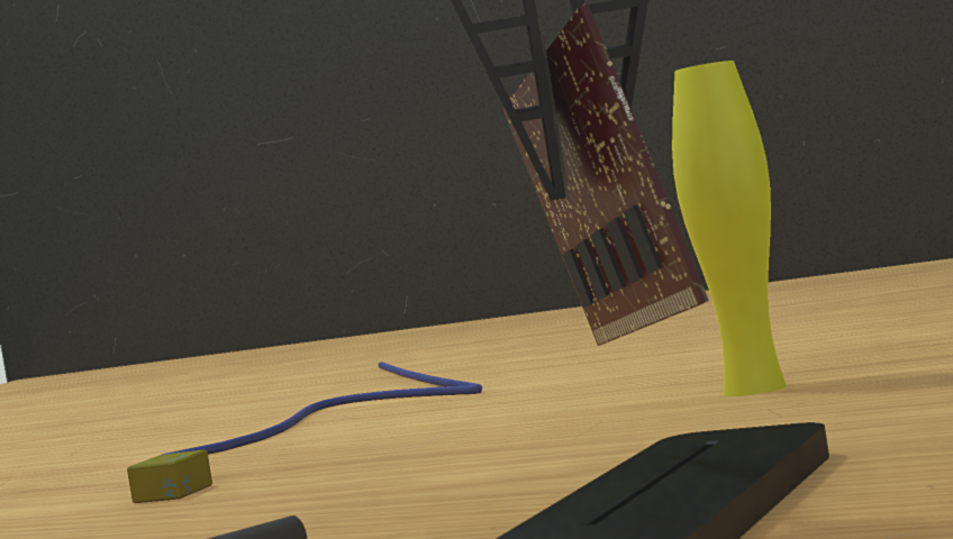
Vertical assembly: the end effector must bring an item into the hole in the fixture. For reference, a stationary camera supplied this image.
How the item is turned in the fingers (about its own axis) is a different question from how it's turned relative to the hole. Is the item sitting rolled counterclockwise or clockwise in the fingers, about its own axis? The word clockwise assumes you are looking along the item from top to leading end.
counterclockwise
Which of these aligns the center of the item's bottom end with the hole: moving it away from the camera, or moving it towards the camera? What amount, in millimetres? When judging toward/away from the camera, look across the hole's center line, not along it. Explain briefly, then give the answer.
Leading end at (647, 326), hole at (656, 478)
Gap along the axis ≈ 33.3 mm
Pushed straight in, it lands at (670, 474)
Its miss has a component of 1.8 px away from the camera
Scale that way ≈ 0.83 px/mm
Offset = 1.8 / 0.83 = 2.2 mm
So: 2.2 mm towards
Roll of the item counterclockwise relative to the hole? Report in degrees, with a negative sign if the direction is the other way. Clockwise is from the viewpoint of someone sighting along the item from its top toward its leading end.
39
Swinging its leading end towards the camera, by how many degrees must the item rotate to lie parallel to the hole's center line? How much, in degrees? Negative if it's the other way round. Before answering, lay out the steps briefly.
If it were straight, the item would be seen about 85° from end-on
It's seen about 90° from end-on
Its top leans 90 - 85 = 5° away from the camera, so its leading end points towards the camera
So: -5
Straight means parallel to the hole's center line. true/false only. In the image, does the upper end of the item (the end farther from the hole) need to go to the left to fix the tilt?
false
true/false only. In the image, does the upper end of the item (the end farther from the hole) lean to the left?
true
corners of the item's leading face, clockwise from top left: (599, 345), (698, 305), (706, 302), (605, 343)
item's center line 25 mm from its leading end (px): (604, 221)
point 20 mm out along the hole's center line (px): (642, 389)
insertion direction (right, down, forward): [0.16, 0.99, 0.04]
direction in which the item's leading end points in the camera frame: [0.37, 0.93, -0.07]
